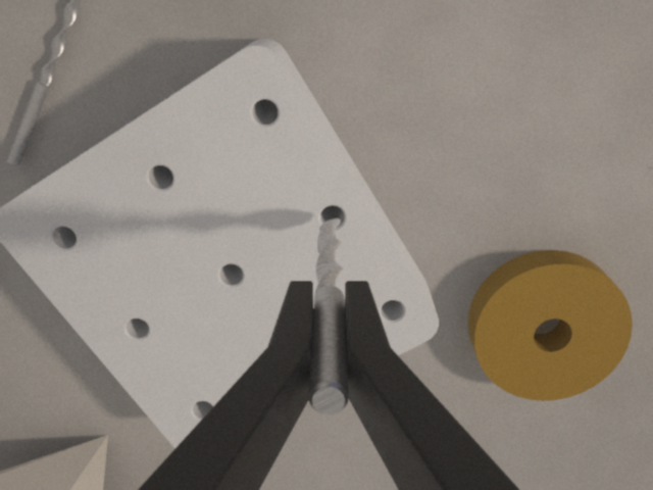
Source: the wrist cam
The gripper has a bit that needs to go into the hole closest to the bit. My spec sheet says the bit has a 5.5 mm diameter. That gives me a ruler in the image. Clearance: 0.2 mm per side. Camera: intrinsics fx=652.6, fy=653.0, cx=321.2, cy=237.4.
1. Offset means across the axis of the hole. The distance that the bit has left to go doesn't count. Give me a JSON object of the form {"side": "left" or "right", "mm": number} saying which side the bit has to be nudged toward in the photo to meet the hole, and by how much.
{"side": "right", "mm": 1}
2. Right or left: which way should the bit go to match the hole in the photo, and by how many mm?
Right, 1 mm
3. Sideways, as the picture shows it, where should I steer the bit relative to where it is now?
Further right
